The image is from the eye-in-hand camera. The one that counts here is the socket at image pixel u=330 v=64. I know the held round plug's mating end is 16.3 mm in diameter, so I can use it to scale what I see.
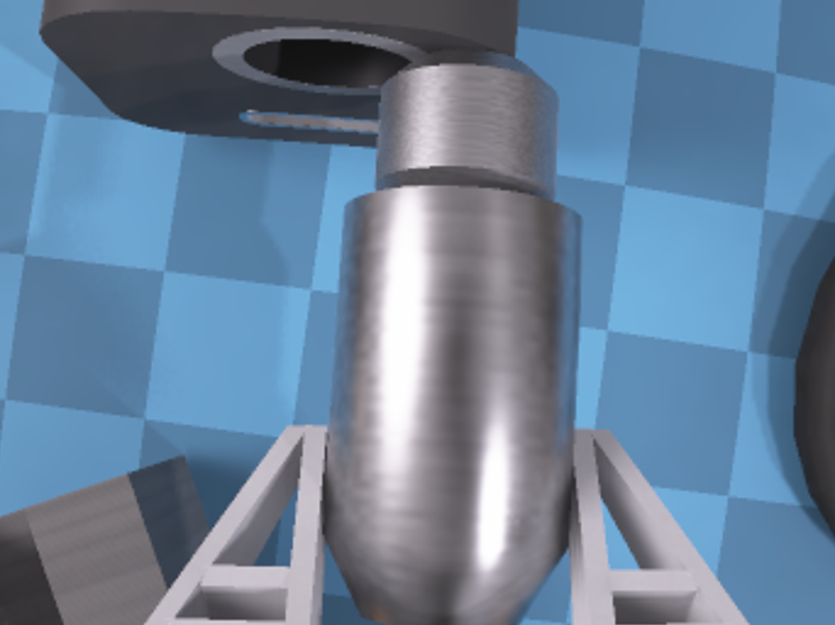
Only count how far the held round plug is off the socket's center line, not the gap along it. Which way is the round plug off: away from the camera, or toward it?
toward

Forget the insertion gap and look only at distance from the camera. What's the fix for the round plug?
Move it away from the camera.

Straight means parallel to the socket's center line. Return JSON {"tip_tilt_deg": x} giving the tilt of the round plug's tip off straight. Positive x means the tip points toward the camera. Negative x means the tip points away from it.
{"tip_tilt_deg": -5}

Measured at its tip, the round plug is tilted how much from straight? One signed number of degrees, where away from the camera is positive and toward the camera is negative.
+5°

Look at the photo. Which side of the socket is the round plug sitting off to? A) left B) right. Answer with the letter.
B

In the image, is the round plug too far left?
No

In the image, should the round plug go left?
Yes
